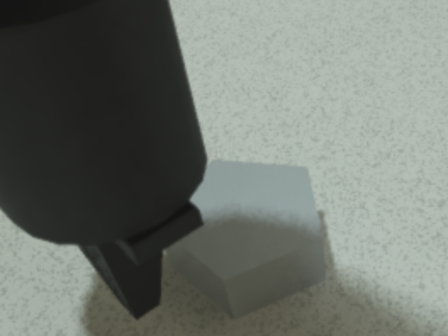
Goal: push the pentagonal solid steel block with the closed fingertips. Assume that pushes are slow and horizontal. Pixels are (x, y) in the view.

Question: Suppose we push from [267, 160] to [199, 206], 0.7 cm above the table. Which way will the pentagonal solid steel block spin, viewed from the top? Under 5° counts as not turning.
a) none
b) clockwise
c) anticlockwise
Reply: c
